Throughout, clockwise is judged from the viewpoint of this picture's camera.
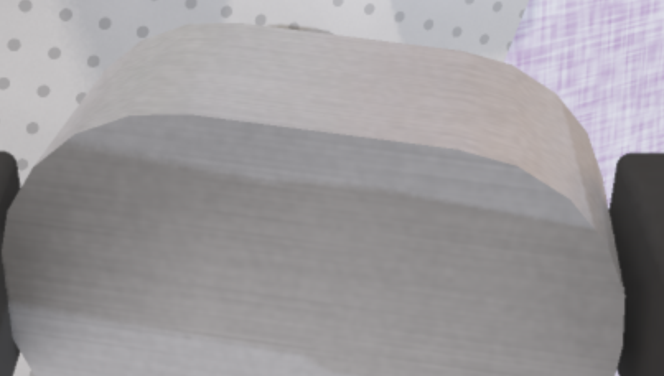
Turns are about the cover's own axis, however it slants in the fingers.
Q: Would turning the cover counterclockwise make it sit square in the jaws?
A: Yes
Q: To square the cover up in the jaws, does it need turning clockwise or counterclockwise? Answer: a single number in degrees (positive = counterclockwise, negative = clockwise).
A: 5
